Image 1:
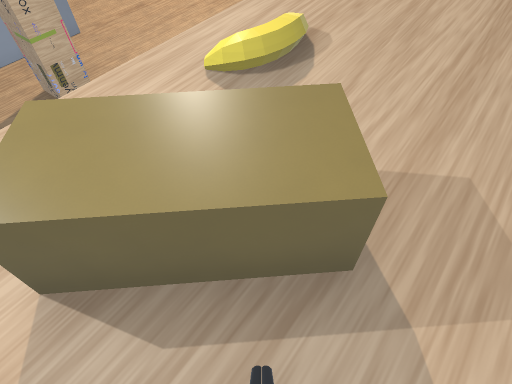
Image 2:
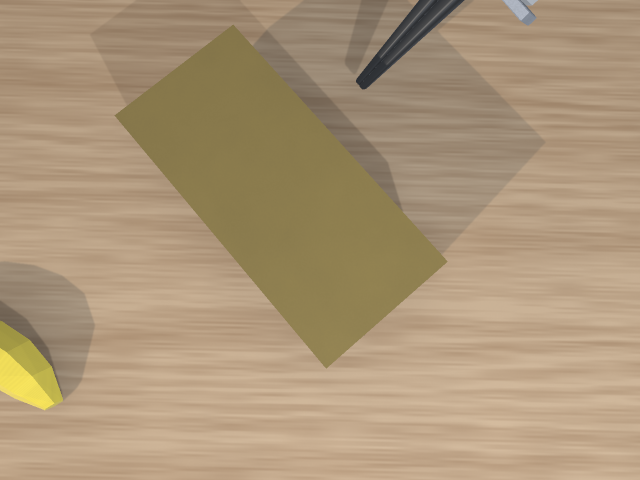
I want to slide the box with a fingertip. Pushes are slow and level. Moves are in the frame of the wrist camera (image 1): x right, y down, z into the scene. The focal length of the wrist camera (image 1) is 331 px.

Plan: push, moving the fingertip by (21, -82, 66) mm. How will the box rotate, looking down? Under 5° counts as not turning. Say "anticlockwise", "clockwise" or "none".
anticlockwise
